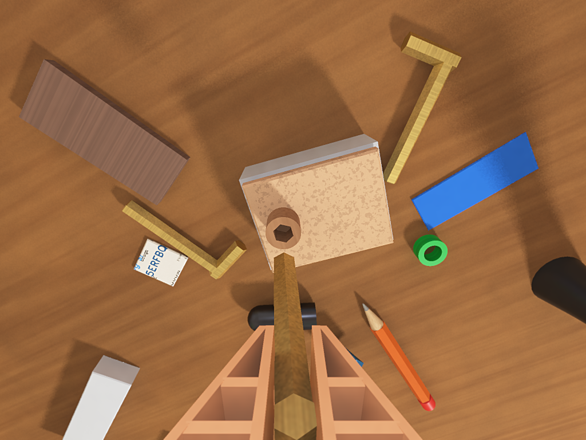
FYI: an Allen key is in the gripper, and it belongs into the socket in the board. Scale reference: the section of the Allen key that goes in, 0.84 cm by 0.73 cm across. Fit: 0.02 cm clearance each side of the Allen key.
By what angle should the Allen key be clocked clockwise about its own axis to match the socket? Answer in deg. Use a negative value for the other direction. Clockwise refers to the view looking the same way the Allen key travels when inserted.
-15

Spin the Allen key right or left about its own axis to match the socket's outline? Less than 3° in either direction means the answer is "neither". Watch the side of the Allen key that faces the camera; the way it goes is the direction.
Left

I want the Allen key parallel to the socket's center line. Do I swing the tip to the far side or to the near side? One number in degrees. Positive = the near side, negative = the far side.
0

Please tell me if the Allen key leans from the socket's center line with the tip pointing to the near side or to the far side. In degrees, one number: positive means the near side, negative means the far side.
0

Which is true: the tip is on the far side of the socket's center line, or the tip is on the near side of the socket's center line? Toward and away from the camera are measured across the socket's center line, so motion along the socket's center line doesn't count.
Far side

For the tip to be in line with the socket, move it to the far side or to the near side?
Near side
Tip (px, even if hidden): (283, 261)
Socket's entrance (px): (283, 233)
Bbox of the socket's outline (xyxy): [273, 224, 293, 242]
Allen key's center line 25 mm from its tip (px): (286, 306)
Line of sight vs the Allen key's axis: 31°
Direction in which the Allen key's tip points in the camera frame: [-0.06, -0.39, 0.92]
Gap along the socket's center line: 19 mm
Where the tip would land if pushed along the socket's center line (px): (284, 237)
